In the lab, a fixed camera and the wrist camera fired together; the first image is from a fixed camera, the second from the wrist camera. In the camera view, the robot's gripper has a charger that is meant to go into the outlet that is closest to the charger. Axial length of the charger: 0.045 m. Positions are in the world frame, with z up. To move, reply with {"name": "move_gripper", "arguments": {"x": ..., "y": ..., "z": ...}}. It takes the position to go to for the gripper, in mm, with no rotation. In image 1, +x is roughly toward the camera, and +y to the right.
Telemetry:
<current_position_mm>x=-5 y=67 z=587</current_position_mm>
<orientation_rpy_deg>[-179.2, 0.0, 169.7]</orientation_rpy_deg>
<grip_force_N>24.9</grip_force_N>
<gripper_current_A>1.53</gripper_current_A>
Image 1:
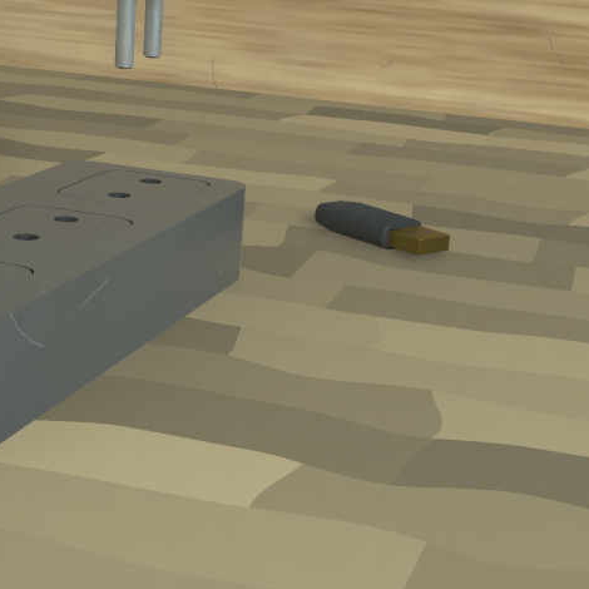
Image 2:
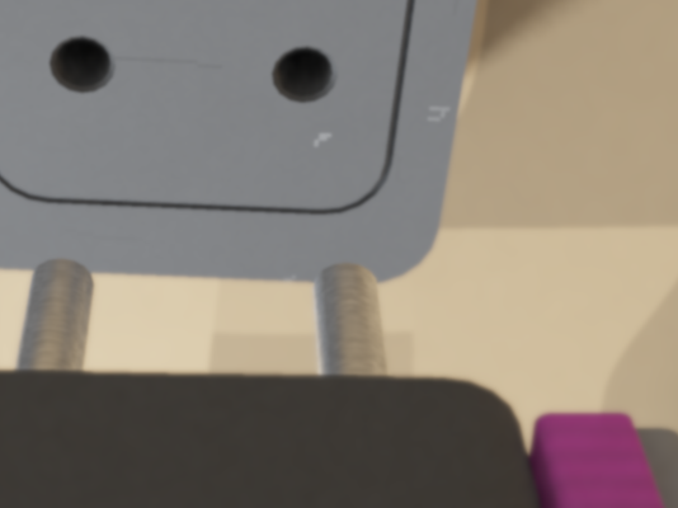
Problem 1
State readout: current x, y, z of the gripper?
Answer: x=-5 y=67 z=587
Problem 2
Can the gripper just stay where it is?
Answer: {"name": "move_gripper", "arguments": {"x": -5, "y": 67, "z": 587}}
